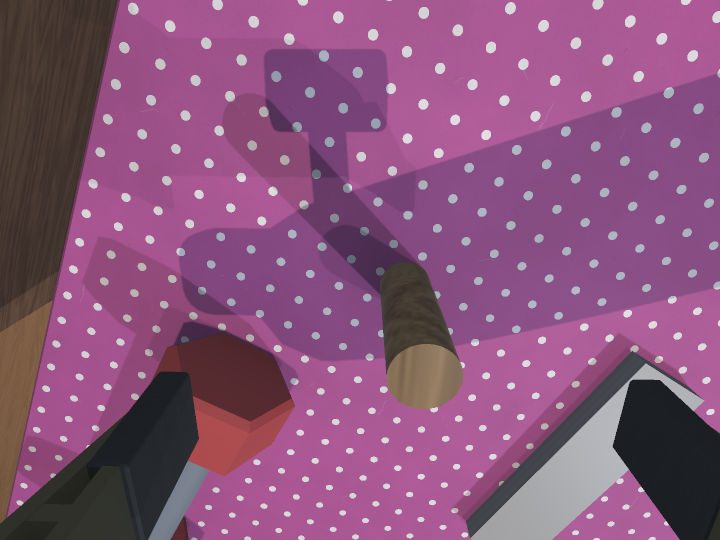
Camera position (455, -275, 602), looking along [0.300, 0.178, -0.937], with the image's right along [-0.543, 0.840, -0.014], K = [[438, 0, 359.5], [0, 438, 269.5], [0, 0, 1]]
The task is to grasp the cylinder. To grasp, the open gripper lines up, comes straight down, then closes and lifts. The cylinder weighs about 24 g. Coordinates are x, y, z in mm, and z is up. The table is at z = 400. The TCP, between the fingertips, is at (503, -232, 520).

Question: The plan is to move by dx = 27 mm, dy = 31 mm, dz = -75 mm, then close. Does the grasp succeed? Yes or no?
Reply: No
